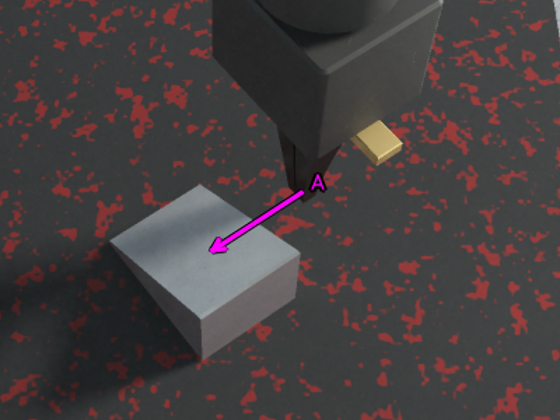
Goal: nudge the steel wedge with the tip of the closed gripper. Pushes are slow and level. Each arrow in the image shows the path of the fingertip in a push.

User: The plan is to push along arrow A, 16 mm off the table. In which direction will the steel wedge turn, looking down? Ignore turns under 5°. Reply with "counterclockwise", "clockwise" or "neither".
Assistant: counterclockwise
